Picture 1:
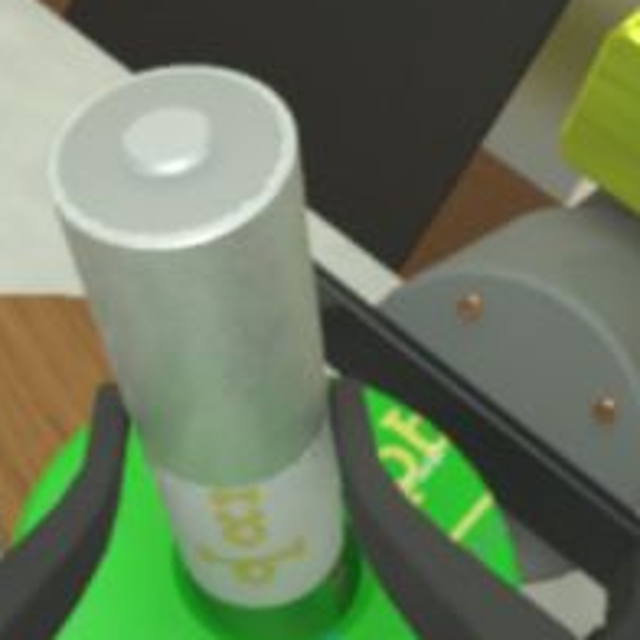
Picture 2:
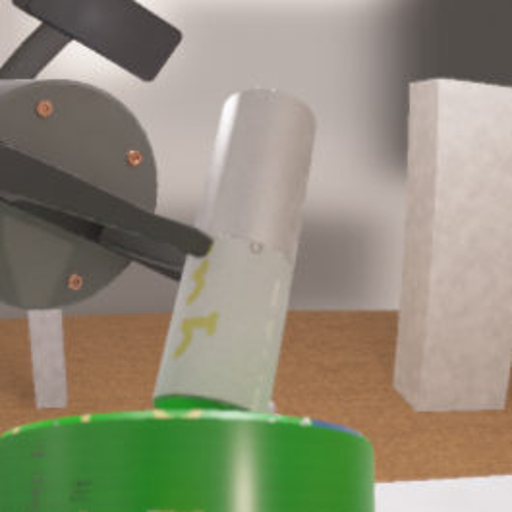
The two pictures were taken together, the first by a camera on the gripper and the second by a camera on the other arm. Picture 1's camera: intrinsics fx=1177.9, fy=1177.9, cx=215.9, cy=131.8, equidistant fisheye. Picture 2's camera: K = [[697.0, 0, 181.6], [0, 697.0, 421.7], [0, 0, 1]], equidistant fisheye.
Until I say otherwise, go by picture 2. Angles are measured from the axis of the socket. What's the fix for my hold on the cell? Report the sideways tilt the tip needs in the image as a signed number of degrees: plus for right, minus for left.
12°
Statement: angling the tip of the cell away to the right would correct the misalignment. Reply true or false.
true
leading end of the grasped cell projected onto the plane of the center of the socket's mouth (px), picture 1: (257, 549)
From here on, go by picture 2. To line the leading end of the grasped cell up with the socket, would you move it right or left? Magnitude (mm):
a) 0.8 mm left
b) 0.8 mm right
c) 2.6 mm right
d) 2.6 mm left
d
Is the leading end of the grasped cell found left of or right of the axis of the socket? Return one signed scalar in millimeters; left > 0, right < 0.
-2.6
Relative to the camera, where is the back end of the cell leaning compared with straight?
Away from the camera
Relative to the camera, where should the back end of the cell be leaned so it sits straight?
Toward the camera
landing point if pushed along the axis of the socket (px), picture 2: (208, 447)
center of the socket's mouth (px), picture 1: (276, 557)
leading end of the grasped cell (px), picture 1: (261, 534)
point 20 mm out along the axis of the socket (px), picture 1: (294, 500)
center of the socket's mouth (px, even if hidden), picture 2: (193, 446)
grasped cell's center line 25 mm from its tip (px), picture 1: (237, 434)
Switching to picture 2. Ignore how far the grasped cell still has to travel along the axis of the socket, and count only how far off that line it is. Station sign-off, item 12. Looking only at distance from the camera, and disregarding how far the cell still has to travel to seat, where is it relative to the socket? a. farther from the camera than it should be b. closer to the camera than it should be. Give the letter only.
a
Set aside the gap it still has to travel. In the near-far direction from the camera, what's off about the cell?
It's too far from the camera.
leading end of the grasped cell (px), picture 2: (208, 416)
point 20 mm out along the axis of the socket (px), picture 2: (193, 338)
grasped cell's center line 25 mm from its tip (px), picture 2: (234, 293)
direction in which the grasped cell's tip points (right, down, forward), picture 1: [0.14, 0.72, 0.69]
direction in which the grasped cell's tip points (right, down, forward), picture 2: [-0.21, 0.94, -0.26]
